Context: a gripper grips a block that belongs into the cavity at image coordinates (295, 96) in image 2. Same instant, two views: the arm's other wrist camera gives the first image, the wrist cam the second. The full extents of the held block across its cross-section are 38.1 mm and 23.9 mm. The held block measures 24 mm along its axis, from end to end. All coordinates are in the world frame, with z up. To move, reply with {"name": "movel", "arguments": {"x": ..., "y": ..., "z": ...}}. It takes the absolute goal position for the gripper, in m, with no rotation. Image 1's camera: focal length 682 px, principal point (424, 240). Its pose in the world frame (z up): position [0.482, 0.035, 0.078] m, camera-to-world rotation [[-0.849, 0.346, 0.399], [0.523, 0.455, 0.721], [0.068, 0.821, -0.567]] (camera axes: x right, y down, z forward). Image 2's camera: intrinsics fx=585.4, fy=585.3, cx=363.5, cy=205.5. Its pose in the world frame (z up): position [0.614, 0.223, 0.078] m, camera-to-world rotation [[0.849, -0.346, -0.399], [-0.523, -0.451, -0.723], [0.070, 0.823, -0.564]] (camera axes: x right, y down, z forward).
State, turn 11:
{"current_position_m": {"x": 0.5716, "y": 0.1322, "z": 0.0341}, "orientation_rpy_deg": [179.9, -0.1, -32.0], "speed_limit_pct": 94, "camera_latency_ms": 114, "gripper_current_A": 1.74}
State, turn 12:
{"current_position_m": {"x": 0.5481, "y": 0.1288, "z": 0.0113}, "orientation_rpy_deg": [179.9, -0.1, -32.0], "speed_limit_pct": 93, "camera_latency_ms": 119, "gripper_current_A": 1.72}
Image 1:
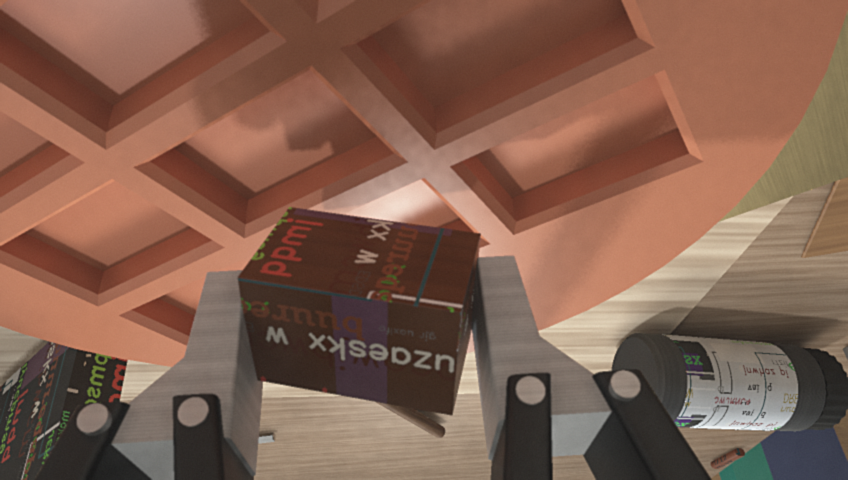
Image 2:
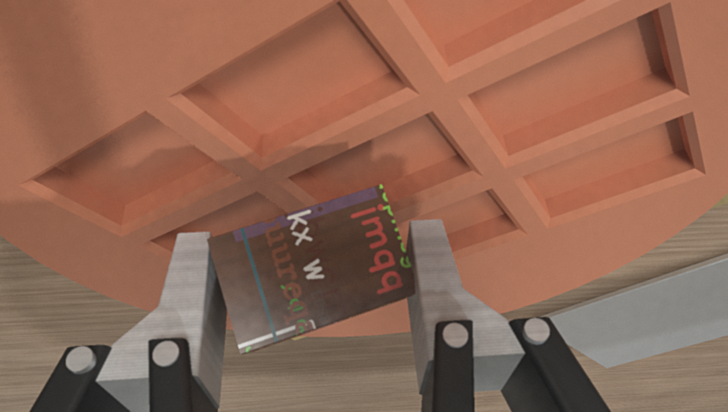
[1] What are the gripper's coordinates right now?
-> {"x": 0.5481, "y": 0.1288, "z": 0.0113}

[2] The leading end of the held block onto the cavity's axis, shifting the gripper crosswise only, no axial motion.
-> {"name": "movel", "arguments": {"x": 0.5601, "y": 0.1453, "z": 0.0113}}
